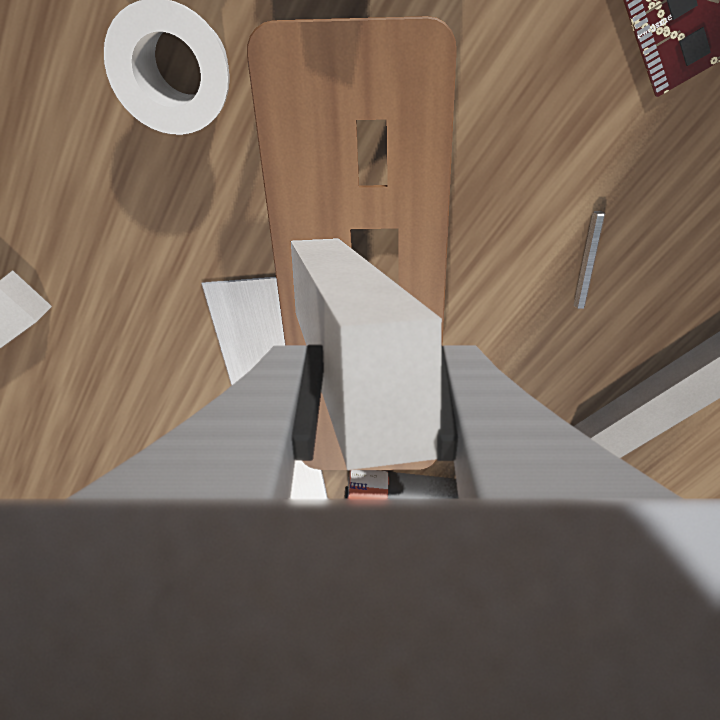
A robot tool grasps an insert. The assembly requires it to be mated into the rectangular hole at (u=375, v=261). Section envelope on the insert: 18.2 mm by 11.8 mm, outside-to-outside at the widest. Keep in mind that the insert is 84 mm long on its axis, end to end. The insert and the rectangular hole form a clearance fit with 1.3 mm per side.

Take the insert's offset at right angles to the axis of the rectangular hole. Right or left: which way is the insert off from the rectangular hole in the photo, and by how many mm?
Left, 15.4 mm
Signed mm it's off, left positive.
15.4 mm
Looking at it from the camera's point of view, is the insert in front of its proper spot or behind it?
front
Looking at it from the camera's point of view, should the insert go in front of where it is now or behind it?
behind
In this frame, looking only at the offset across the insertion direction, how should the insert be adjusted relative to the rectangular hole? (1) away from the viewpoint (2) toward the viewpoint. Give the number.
1
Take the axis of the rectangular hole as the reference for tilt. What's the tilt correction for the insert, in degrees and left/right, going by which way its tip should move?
10.3° right
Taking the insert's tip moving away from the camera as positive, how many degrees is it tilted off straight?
17.6°
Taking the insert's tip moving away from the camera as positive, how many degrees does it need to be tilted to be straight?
-17.6°
